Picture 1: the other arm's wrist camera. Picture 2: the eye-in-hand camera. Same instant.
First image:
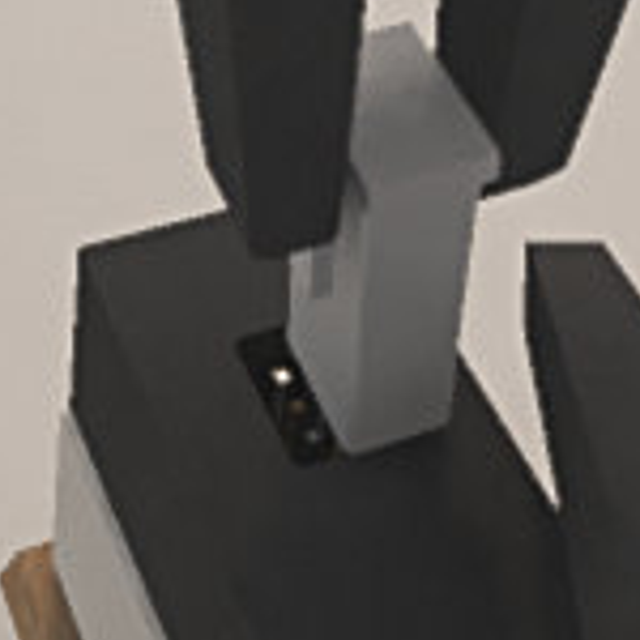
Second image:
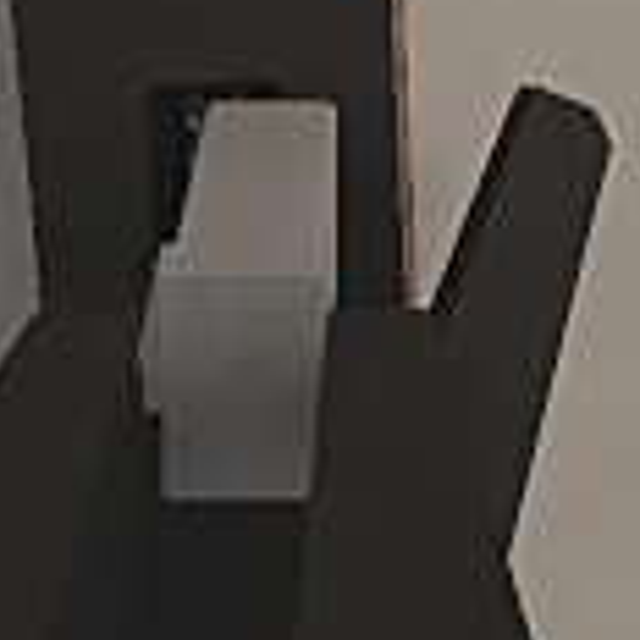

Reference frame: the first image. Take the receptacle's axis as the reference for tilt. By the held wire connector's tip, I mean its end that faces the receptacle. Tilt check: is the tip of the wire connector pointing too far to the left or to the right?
right

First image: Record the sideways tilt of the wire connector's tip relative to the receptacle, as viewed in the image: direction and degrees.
Right, 5°

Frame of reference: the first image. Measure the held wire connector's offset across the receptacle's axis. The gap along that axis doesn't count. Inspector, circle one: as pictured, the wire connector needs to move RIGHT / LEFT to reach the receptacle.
Left

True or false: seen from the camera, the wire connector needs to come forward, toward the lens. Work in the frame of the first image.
True

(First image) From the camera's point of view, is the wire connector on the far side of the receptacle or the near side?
The far side

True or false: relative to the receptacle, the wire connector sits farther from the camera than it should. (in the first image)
True
